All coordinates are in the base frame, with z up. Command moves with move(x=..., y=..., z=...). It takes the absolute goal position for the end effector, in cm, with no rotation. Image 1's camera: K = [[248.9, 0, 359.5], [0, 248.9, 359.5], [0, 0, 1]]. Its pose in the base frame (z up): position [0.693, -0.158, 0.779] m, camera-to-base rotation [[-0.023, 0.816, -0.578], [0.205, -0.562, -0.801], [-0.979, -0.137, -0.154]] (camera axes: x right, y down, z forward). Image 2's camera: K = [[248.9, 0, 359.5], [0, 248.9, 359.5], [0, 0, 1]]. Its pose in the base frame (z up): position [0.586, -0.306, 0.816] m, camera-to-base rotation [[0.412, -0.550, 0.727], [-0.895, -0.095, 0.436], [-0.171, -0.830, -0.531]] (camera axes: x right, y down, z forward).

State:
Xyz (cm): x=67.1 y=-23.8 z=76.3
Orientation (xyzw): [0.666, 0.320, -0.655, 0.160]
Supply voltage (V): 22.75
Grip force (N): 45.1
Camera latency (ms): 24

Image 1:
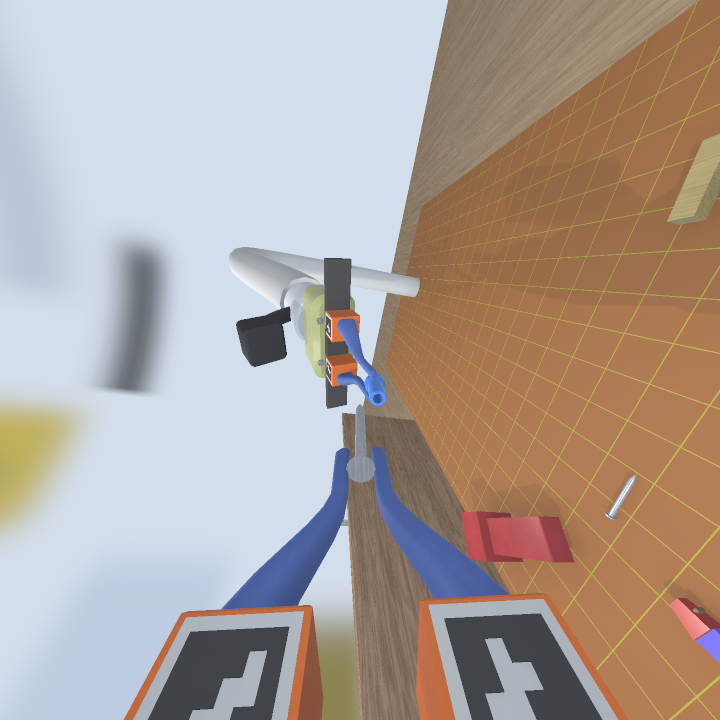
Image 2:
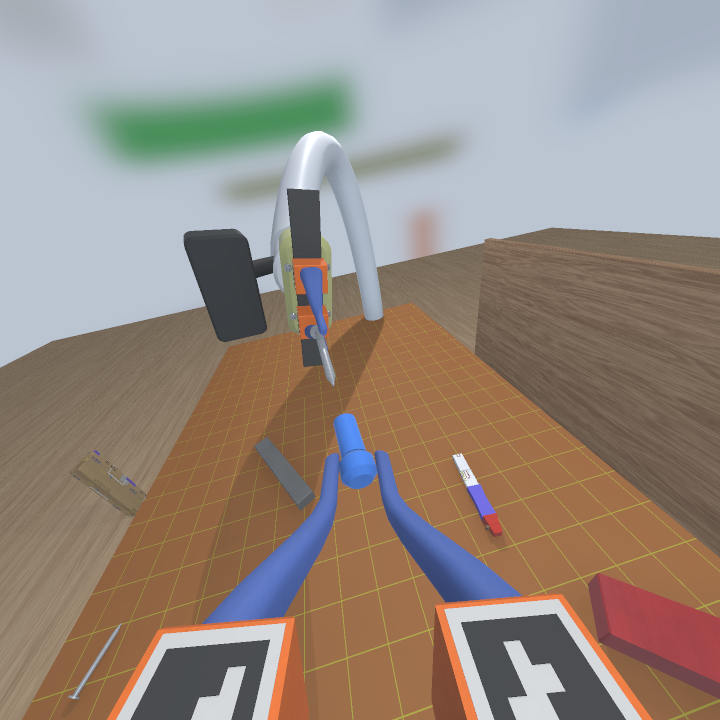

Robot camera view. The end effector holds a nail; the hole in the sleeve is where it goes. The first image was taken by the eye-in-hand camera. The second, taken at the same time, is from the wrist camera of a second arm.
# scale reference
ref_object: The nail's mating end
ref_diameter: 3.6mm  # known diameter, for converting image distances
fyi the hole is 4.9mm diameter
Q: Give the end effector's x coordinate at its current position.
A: 67.1 cm
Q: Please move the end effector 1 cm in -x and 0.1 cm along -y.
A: move(x=66.1, y=-23.9, z=76.3)
